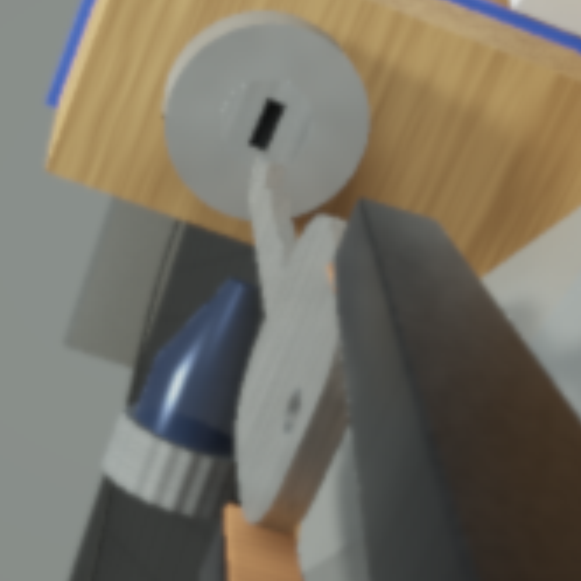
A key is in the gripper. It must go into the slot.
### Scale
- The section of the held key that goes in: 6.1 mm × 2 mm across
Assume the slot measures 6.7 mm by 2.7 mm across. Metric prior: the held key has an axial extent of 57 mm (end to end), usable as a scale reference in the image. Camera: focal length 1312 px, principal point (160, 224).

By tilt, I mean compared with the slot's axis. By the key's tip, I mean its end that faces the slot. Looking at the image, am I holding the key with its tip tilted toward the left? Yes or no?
No

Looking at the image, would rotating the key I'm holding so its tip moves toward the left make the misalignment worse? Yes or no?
No

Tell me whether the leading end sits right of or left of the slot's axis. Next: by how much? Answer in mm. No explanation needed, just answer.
left, 1.9 mm

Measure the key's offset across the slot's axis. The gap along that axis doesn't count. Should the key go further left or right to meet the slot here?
right

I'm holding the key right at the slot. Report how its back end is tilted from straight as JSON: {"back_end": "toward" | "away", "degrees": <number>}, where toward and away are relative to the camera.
{"back_end": "away", "degrees": 4}

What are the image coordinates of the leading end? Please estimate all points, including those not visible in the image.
(263, 164)

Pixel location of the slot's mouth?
(267, 124)

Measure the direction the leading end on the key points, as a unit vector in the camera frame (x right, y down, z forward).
[0.00, -0.42, 0.91]

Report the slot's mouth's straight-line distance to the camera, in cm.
16.9 cm

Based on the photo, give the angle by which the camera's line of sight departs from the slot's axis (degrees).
17 deg

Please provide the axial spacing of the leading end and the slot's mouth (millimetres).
16.3 mm

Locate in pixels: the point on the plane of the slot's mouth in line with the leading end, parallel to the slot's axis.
(252, 126)

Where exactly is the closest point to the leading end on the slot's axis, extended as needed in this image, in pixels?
(280, 163)
